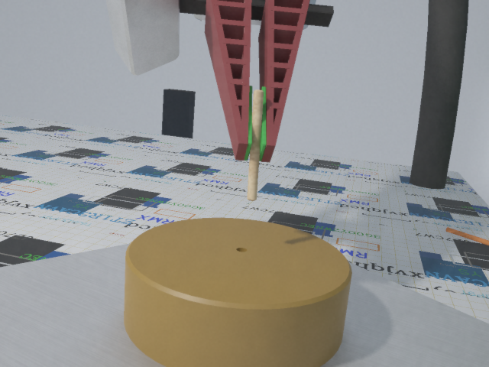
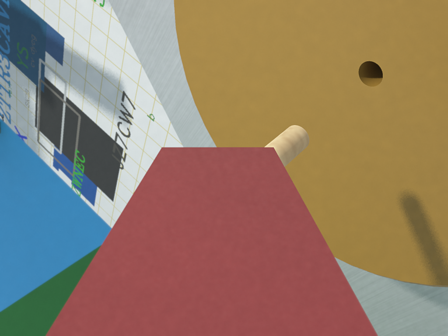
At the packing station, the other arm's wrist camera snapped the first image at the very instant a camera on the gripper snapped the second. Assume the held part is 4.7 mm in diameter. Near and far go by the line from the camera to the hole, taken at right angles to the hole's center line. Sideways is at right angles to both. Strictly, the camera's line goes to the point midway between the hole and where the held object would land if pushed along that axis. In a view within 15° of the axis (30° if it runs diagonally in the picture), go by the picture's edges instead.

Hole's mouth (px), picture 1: (241, 249)
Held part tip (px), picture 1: (251, 200)
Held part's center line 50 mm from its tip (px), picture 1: (258, 95)
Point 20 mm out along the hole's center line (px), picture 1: (245, 211)
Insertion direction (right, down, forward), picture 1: [-0.08, 0.97, 0.23]
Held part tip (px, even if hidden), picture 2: (299, 135)
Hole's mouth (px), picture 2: (370, 74)
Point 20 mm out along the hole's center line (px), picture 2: (317, 110)
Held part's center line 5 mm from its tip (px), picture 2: (285, 147)
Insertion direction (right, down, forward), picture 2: [0.64, -0.43, 0.63]
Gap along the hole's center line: 26 mm
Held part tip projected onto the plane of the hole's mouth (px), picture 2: (369, 86)
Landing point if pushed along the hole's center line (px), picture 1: (247, 249)
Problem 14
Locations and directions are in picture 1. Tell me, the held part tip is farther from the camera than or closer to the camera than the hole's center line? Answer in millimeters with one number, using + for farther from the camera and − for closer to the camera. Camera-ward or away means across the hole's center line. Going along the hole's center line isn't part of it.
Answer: 0
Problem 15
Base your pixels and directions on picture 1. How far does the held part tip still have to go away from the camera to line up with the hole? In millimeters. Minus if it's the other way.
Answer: 0
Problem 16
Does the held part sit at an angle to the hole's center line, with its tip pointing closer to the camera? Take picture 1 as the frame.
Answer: Yes
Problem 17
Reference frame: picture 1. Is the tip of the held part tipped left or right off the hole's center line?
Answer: Right
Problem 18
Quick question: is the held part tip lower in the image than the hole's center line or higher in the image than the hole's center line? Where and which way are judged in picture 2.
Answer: Lower
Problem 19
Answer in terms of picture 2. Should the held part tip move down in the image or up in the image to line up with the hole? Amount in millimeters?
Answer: Up, 2 mm
